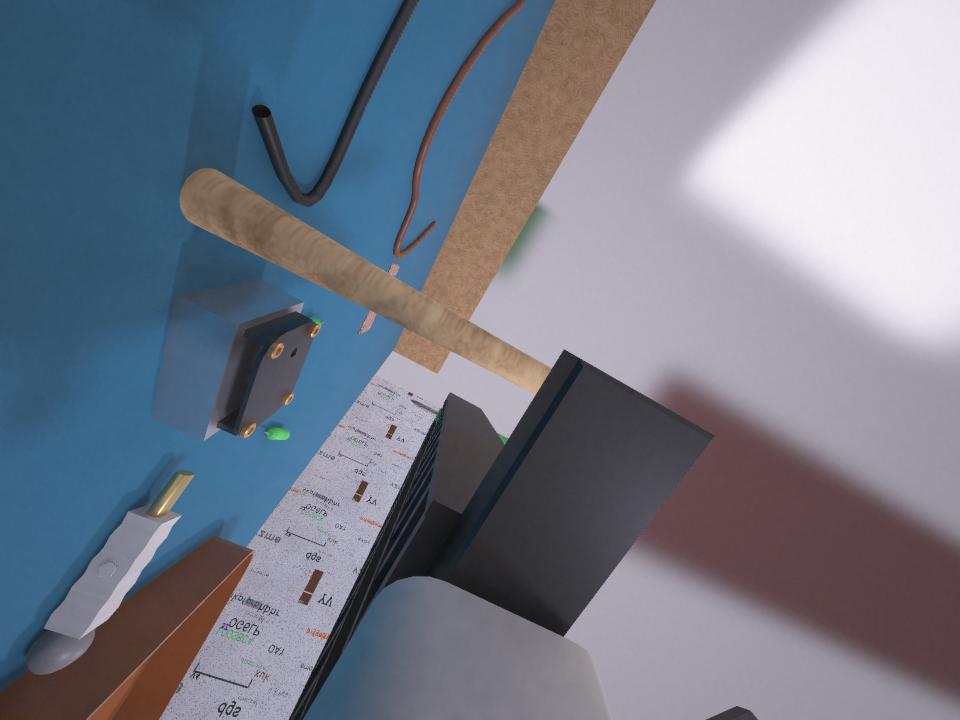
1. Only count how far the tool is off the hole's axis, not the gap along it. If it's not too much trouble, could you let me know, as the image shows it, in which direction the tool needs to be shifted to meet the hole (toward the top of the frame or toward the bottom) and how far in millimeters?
Toward the bottom of the frame, 4.1 mm
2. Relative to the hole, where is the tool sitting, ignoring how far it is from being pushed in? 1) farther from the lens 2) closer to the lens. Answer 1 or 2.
2
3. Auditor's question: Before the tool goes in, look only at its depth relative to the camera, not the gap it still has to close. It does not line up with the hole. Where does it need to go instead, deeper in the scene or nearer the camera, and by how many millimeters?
Deeper in the scene, 2.9 mm
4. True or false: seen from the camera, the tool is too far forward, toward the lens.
True
